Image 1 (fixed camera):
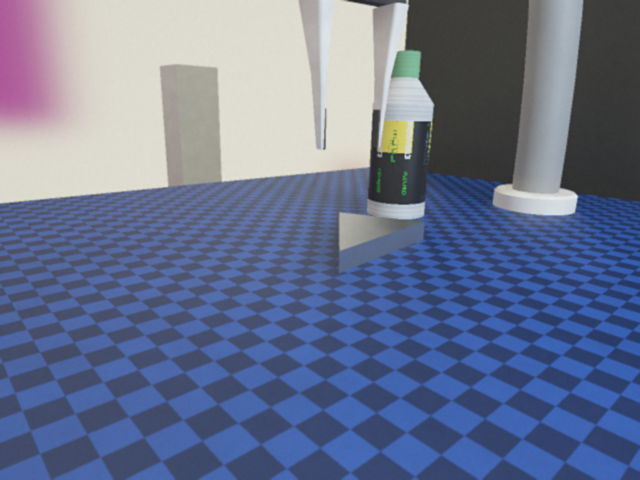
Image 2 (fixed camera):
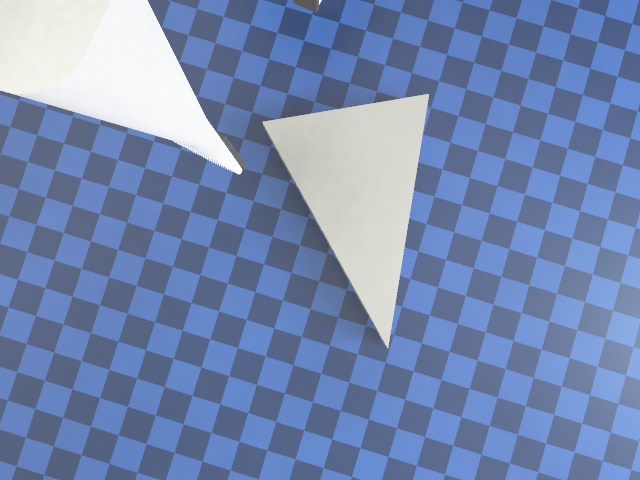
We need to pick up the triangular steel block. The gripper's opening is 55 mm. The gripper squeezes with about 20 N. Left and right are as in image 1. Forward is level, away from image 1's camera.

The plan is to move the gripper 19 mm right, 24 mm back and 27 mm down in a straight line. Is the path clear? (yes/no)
yes
